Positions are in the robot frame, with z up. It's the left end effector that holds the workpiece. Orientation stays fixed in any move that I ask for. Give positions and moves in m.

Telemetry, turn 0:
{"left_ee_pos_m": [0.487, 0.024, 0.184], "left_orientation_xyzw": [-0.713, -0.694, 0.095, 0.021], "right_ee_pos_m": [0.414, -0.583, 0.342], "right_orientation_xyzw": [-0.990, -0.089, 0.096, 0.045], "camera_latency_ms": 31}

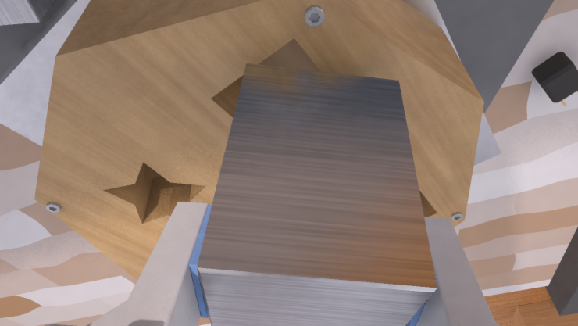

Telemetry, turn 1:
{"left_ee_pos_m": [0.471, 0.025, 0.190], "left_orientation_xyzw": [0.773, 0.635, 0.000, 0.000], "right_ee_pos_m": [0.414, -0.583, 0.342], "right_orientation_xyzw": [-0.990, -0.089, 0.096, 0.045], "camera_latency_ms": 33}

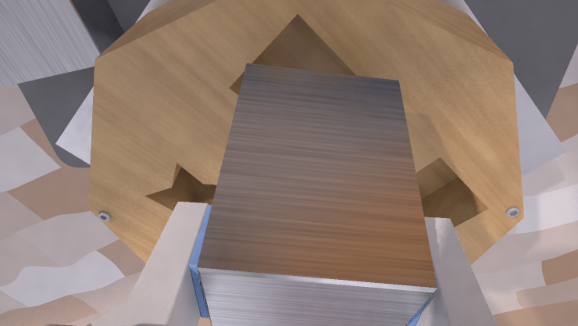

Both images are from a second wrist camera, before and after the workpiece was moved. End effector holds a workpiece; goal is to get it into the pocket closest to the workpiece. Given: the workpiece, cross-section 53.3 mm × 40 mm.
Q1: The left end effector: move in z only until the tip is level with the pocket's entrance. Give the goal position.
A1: [0.471, 0.025, 0.171]
